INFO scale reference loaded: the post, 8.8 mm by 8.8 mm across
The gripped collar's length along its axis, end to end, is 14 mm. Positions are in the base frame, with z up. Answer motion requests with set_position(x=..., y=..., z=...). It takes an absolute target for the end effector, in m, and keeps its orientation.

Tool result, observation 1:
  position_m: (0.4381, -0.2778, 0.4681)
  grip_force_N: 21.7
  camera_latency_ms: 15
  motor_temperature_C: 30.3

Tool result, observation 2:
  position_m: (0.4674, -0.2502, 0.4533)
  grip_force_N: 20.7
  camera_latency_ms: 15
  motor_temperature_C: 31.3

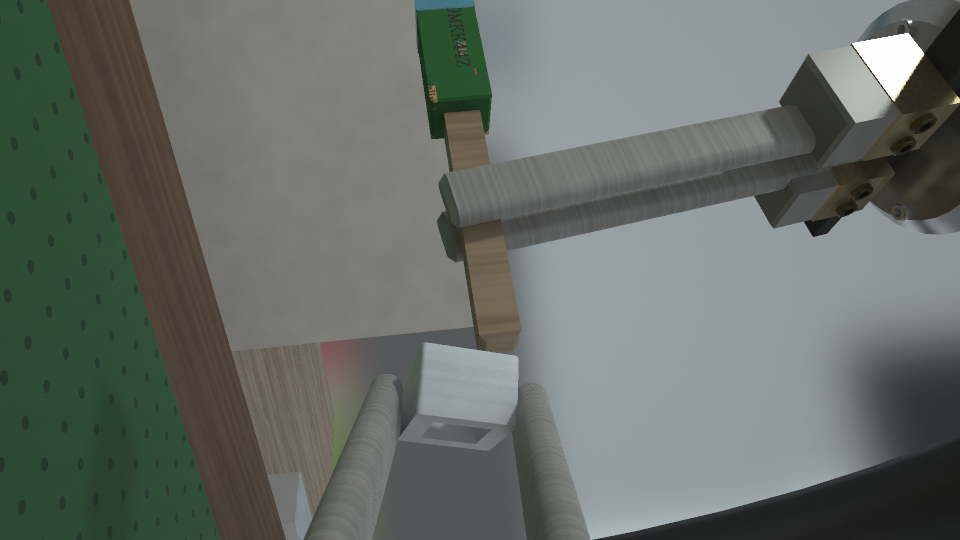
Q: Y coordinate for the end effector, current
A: -0.2502
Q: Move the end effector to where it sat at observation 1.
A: set_position(x=0.4381, y=-0.2778, z=0.4681)
